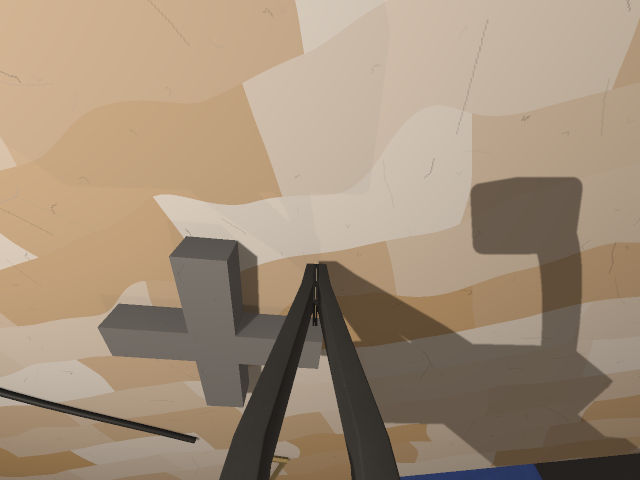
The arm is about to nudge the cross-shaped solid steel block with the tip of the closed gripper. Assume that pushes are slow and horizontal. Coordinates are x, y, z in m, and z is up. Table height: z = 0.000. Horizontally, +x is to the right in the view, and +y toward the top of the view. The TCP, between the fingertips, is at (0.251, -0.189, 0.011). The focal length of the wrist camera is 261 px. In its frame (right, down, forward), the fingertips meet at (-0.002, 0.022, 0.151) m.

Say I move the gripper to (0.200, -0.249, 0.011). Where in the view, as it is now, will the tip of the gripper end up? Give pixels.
(243, 343)

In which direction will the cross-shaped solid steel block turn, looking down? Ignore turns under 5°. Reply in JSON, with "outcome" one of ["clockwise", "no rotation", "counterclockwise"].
{"outcome": "clockwise"}

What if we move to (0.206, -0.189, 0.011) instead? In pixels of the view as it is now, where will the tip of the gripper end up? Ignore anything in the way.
(238, 277)
